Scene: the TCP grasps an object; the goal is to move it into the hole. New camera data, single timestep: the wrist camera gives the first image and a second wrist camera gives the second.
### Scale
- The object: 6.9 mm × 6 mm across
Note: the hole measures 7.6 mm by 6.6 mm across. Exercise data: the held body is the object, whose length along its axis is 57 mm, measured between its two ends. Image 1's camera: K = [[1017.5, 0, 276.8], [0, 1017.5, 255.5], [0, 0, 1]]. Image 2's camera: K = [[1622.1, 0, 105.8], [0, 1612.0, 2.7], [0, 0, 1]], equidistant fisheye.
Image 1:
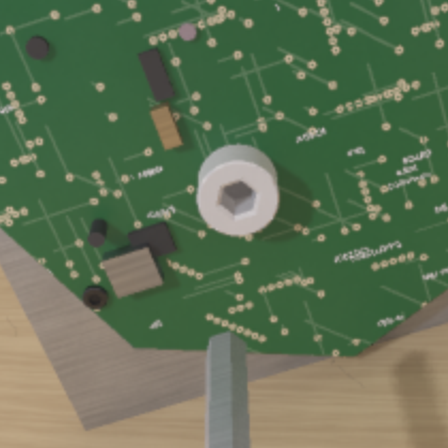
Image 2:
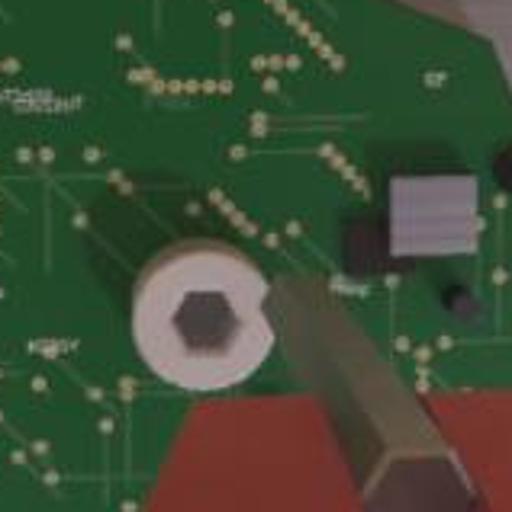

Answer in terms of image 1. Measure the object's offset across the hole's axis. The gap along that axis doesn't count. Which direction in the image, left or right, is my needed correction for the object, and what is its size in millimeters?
Right, 3 mm
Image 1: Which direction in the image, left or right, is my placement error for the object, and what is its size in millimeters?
Left, 3 mm
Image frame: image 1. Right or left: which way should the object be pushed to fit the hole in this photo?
It should be pushed to the right.
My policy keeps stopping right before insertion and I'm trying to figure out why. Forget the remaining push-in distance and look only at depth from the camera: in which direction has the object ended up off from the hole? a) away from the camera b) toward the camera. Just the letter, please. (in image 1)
a
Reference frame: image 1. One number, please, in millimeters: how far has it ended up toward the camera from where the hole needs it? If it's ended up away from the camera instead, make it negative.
-10 mm
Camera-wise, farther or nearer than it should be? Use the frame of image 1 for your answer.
Farther
